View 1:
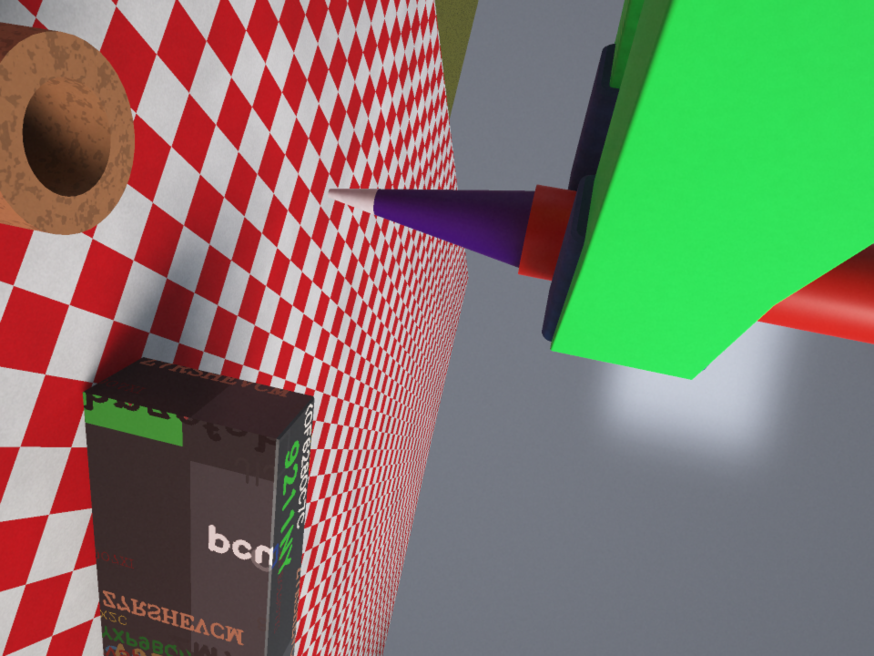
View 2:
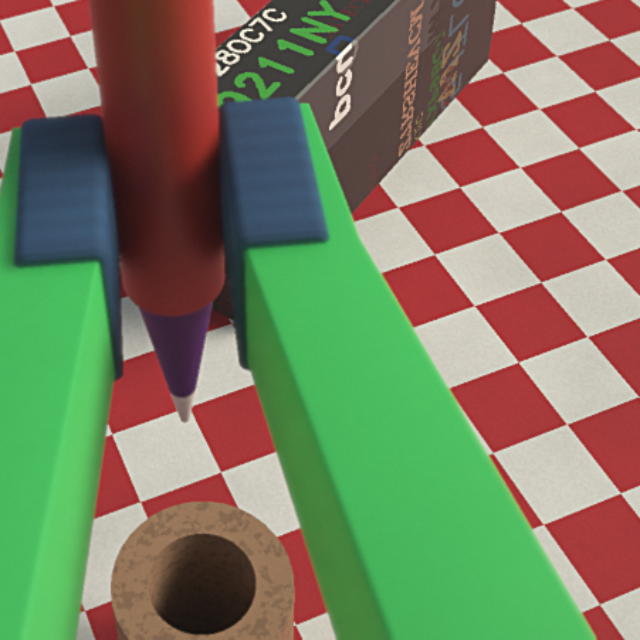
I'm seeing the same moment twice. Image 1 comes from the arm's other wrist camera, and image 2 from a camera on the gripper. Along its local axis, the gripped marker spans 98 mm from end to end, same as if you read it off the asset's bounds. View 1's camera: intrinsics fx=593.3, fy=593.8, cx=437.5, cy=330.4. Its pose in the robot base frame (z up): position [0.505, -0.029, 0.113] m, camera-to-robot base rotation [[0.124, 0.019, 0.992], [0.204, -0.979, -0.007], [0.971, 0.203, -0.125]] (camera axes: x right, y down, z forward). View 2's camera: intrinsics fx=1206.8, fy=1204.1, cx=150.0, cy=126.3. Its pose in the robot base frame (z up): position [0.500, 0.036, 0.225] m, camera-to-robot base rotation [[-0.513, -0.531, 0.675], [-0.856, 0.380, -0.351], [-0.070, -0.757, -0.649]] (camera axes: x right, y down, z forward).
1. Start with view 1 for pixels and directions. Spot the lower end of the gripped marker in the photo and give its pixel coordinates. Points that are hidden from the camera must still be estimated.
(329, 193)

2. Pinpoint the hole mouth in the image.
(70, 138)

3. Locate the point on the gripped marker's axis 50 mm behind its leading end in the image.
(670, 256)

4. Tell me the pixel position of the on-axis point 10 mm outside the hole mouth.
(129, 149)

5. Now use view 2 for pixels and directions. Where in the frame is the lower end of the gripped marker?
(184, 418)

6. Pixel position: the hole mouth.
(201, 582)

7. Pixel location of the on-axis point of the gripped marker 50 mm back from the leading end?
(164, 158)

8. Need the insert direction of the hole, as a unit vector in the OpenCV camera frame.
[0.07, 0.76, 0.65]

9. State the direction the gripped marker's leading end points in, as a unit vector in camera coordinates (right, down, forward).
[0.07, 0.76, 0.65]

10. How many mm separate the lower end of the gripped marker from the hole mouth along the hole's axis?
41.7 mm

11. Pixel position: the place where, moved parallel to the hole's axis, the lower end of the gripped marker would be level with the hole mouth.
(198, 570)

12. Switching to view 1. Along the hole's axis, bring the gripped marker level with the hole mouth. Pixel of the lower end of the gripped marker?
(79, 147)

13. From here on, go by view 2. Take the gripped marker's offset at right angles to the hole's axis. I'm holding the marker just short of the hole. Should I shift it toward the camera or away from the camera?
I should shift it toward the camera.

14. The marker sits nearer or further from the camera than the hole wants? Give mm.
Further, 2.2 mm.

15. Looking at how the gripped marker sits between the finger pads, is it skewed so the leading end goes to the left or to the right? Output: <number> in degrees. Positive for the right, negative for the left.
-0.2

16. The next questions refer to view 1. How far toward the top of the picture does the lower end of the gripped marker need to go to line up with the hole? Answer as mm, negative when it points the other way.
1.0
